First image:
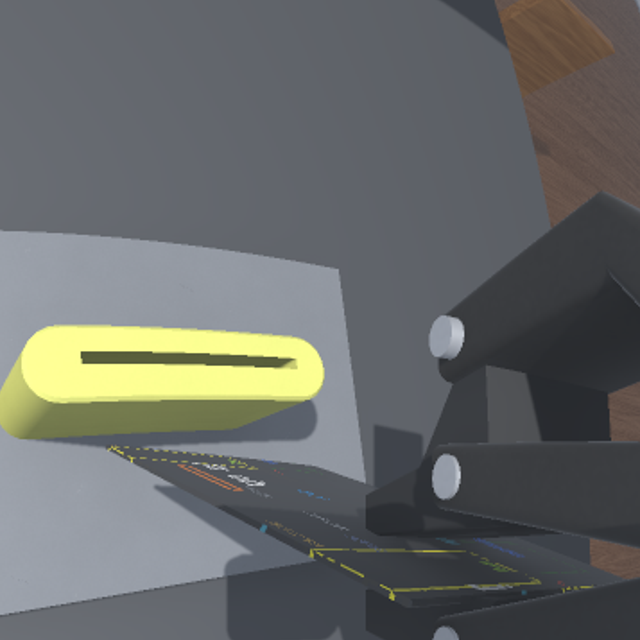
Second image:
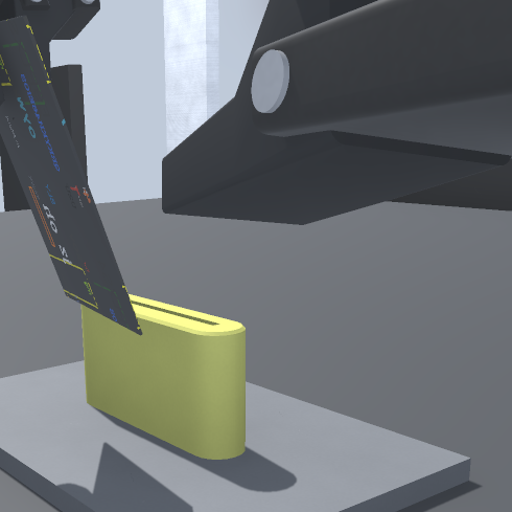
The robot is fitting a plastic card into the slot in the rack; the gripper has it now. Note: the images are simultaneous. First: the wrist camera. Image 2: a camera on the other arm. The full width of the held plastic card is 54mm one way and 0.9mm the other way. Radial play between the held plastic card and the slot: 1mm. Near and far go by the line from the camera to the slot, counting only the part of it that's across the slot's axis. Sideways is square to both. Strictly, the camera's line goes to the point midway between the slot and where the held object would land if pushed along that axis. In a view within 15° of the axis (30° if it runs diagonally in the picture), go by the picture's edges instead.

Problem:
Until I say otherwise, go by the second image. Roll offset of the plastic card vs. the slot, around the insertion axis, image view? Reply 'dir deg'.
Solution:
cw 8

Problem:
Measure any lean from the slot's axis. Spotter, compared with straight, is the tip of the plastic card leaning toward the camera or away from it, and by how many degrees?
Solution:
Away from the camera, 11°

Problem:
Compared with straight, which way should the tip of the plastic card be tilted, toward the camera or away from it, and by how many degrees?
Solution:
Toward the camera, 11°

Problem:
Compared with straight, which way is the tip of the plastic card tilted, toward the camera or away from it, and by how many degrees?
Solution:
Away from the camera, 11°

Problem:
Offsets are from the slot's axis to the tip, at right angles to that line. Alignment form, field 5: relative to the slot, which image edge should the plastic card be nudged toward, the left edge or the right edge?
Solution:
Right edge

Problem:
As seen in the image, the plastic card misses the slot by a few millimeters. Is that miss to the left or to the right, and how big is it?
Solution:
To the left, 19 mm

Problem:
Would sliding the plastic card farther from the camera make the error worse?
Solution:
No

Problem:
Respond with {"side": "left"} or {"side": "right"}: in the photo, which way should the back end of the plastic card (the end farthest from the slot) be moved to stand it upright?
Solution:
{"side": "right"}

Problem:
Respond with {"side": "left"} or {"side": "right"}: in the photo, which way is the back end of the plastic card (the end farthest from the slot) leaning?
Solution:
{"side": "left"}

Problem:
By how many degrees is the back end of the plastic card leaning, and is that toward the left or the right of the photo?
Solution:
17°, toward the left.
